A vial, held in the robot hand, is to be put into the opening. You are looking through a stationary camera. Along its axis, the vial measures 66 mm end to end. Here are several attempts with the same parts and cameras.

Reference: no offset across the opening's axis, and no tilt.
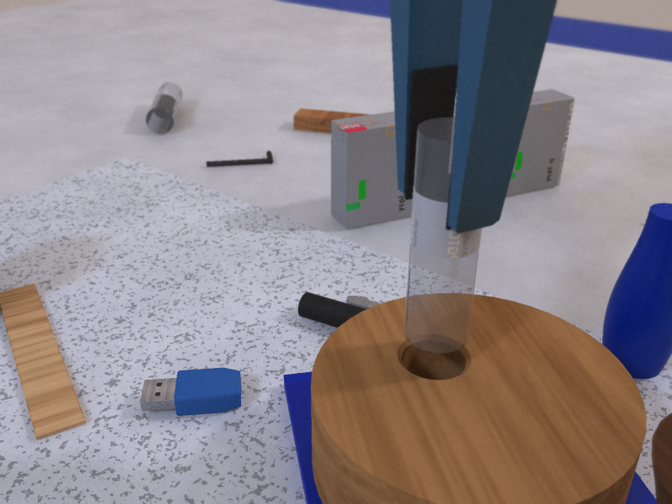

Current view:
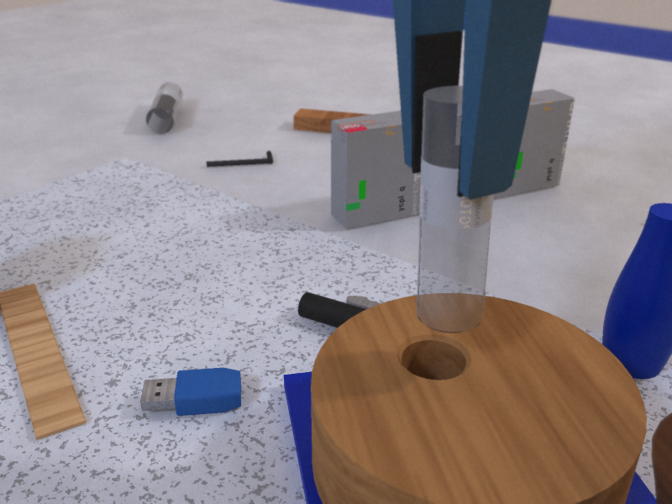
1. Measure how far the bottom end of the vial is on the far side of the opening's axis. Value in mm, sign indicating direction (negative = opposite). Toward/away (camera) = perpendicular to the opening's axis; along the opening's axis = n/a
-2

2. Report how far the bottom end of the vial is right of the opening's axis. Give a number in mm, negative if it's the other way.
+3

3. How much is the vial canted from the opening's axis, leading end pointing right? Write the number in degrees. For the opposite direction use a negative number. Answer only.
+2

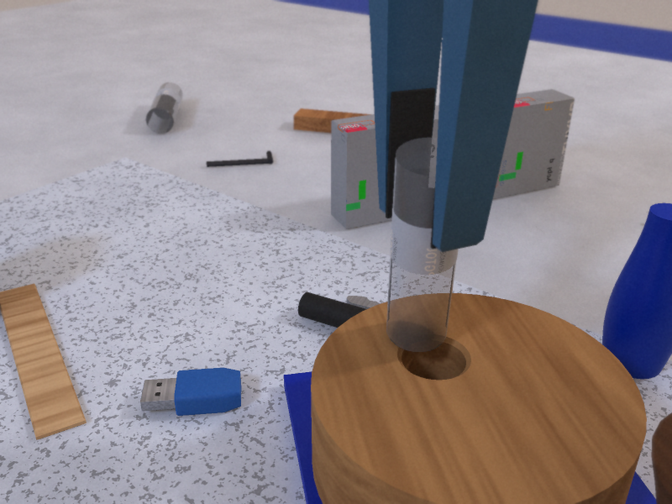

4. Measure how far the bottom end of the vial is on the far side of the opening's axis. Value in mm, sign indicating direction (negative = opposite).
+10

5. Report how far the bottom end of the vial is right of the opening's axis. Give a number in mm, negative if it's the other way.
-6

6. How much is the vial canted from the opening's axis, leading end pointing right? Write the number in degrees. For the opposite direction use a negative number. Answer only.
-1

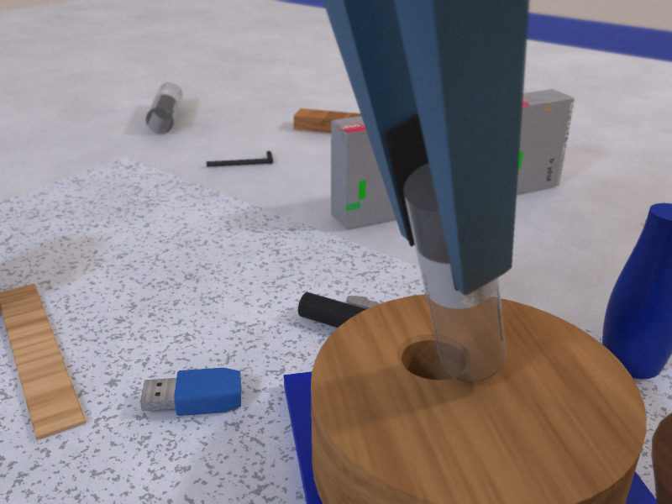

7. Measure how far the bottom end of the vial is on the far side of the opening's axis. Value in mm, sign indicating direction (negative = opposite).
-6

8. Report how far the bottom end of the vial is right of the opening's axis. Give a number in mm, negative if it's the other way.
+12

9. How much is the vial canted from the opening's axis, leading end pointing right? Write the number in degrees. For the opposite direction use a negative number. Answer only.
+10
